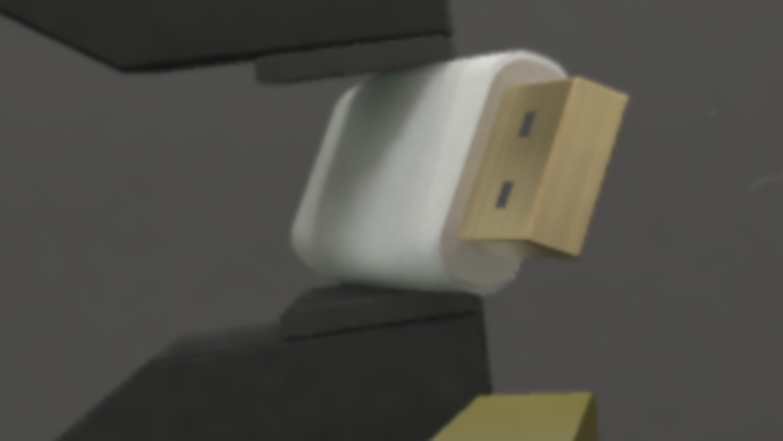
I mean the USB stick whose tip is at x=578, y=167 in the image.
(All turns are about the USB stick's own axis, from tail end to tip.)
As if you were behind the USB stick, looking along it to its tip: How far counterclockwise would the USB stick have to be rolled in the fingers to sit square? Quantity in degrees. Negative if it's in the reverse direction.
-26
